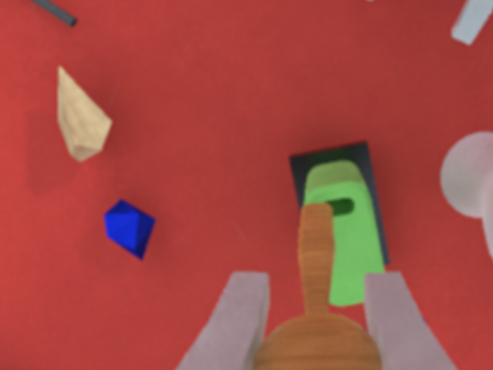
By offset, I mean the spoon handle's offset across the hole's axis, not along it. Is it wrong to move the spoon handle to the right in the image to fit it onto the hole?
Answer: No
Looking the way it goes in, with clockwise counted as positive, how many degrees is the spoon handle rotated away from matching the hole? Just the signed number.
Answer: +7
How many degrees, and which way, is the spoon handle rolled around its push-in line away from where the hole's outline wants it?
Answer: 7° clockwise.
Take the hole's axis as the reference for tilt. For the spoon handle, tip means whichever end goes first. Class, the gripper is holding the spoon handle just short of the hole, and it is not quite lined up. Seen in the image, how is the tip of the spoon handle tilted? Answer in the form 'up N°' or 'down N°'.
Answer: up 7°
